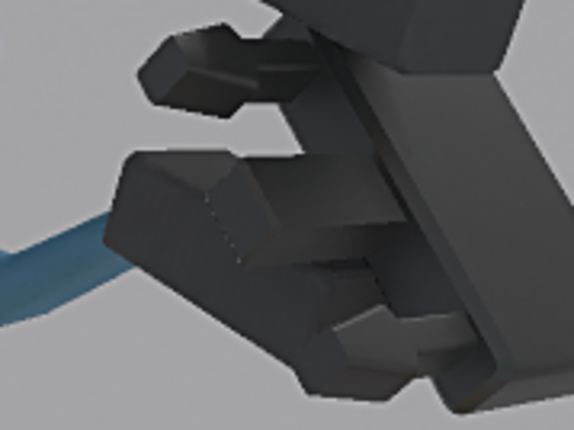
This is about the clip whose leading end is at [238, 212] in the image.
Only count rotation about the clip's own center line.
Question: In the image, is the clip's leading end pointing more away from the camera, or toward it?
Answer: toward

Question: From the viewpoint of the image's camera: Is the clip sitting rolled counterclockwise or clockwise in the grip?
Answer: clockwise

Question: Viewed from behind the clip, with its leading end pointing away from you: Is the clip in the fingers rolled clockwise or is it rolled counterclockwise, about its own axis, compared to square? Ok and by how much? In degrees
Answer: counterclockwise, 30.3°

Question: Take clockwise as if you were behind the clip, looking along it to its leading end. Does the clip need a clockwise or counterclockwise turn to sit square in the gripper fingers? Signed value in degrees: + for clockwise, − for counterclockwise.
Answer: 30.3
